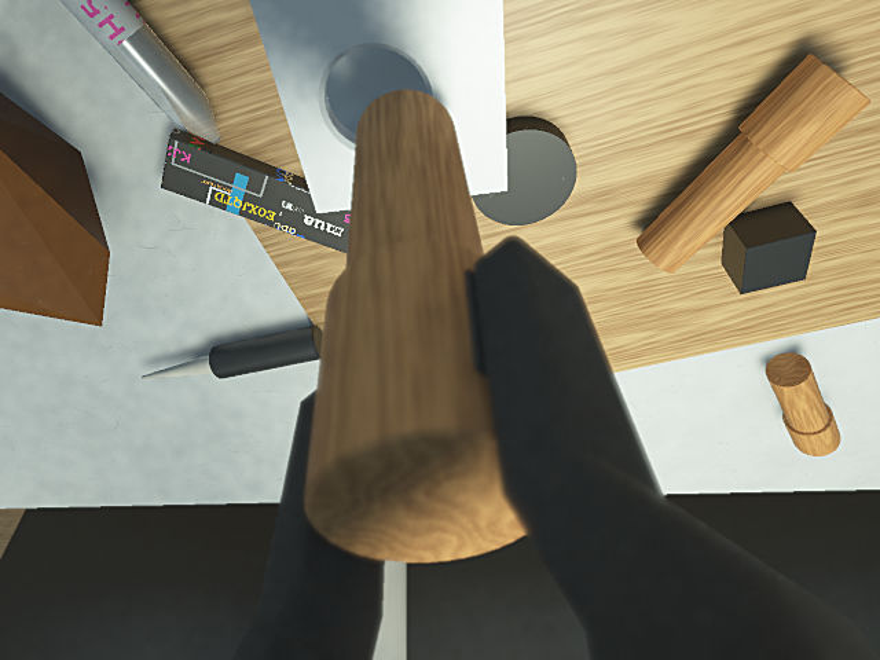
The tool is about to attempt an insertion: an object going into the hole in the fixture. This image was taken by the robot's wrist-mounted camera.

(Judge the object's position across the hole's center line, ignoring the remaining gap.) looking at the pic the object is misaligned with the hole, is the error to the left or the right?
to the right

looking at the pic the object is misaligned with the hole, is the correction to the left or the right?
to the left

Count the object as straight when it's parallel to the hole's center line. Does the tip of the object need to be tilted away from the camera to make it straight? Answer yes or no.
no

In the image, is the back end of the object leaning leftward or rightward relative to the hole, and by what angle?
Rightward, 2°

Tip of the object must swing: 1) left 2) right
2

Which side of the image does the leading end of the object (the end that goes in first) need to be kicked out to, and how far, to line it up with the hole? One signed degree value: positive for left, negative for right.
-2°

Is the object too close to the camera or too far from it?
Too far
